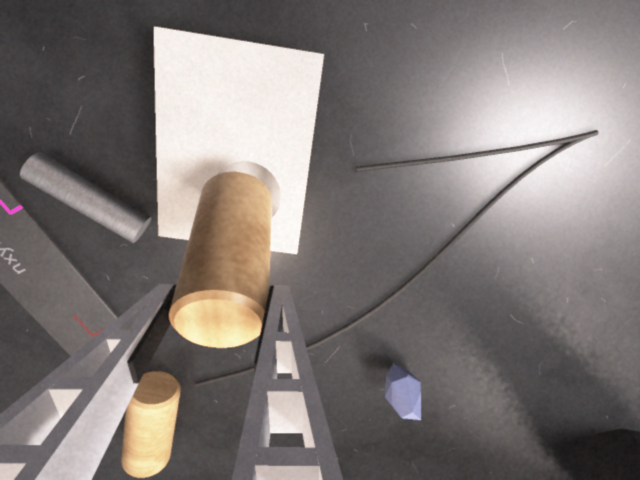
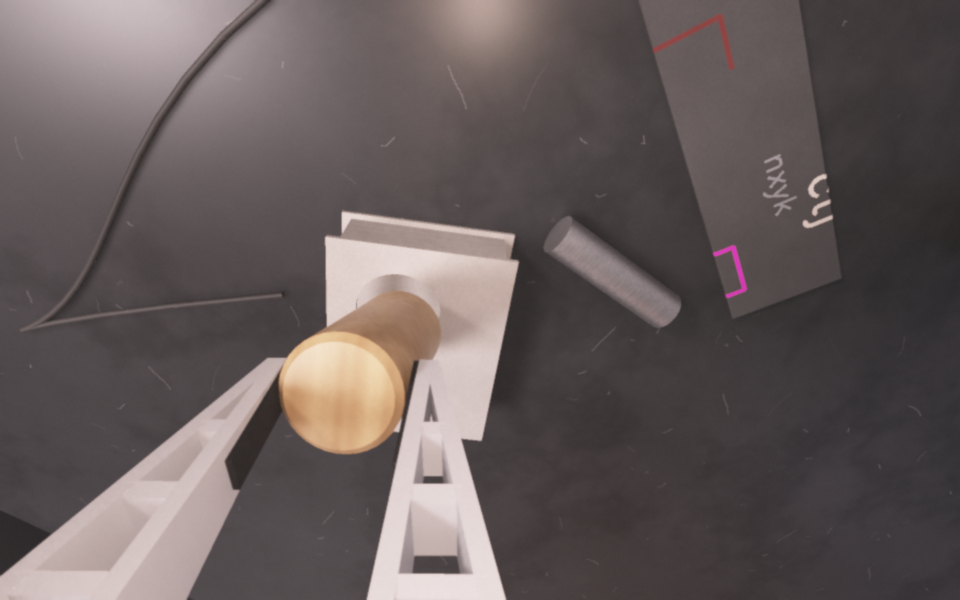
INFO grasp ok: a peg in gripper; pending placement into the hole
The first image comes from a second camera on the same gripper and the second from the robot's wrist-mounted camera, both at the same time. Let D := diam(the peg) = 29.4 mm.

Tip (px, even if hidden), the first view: (237, 198)
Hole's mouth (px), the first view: (246, 195)
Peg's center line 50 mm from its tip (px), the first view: (223, 292)
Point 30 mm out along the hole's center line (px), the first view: (233, 217)
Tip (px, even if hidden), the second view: (400, 331)
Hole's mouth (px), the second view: (398, 311)
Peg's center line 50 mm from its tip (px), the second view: (355, 378)
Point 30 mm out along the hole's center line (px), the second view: (384, 362)
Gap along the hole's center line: 10.8 mm
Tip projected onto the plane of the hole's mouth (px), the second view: (404, 314)
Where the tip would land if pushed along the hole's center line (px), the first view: (242, 191)

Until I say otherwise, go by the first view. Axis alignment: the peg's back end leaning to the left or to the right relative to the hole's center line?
Right

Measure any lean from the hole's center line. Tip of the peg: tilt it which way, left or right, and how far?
4° to the right

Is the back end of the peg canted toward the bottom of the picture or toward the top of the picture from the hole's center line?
Down

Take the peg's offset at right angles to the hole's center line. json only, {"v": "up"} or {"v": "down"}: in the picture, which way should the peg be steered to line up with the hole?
{"v": "down"}

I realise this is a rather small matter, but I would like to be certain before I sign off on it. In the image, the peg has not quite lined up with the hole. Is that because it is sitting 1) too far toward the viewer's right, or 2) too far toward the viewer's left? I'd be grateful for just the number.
2

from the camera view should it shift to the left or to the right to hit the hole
to the right
